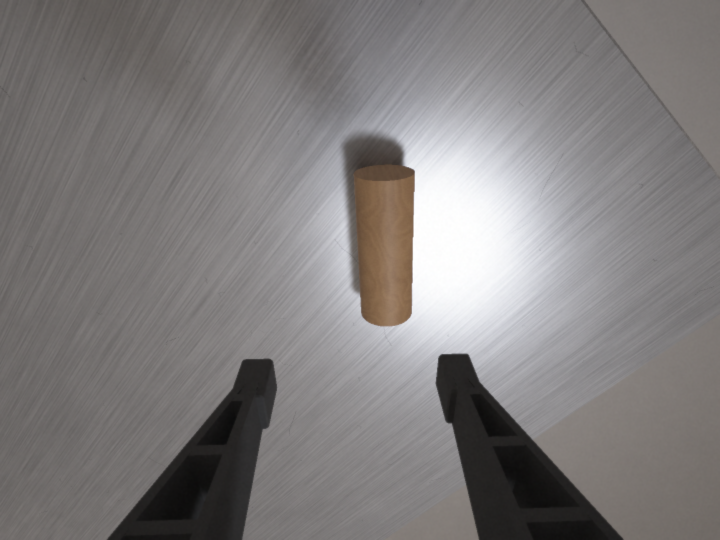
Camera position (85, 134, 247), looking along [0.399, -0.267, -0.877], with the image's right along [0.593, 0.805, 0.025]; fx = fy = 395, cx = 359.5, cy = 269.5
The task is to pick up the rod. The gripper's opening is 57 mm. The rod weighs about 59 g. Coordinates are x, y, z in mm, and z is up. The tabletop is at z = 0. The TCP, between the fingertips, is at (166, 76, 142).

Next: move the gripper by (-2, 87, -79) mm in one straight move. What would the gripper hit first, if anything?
Nothing

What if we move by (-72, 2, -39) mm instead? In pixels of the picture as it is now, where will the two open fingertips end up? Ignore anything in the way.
(162, 177) and (319, 174)

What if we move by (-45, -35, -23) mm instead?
(135, 303) and (285, 299)
